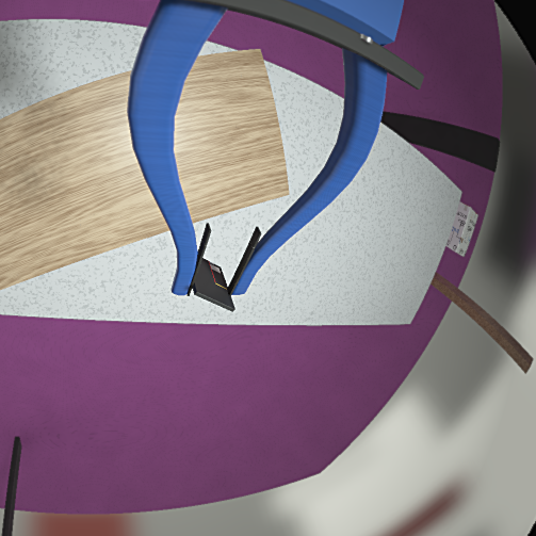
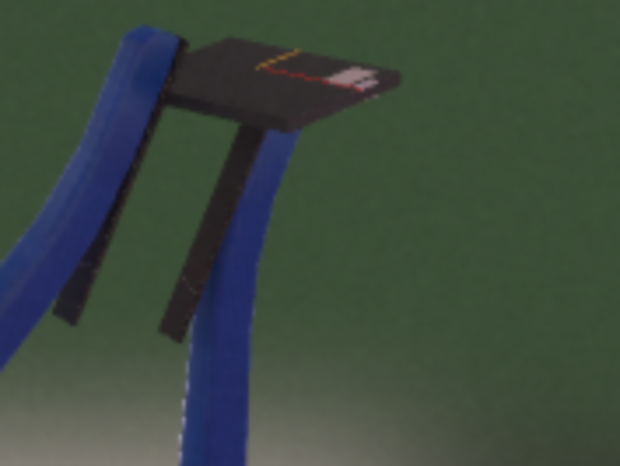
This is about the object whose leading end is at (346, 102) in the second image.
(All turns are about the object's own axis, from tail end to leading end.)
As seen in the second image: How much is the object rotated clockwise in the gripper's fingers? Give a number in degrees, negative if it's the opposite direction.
-26

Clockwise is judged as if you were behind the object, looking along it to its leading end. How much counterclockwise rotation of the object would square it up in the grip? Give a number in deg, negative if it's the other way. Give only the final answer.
+26
